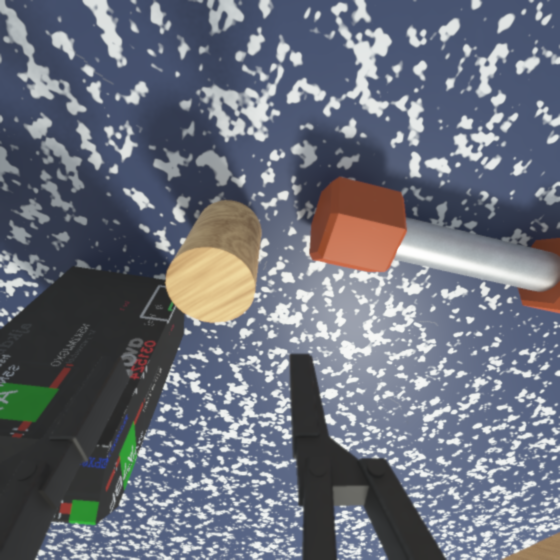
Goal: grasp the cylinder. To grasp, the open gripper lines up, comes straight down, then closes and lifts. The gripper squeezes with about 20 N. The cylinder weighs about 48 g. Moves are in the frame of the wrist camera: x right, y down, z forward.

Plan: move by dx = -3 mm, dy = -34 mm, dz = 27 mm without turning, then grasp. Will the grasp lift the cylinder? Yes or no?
Yes

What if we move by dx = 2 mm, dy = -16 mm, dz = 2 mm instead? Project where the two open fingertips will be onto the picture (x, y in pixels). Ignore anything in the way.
(133, 325) and (293, 323)

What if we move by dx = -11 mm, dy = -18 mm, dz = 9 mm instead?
(109, 318) and (261, 316)

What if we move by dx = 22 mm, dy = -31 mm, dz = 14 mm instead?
(193, 286) and (339, 284)

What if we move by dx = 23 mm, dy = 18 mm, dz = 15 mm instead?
(196, 398) and (341, 396)

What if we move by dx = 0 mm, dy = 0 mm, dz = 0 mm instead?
(125, 367) and (288, 365)

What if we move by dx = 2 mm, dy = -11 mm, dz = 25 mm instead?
(156, 327) and (291, 325)
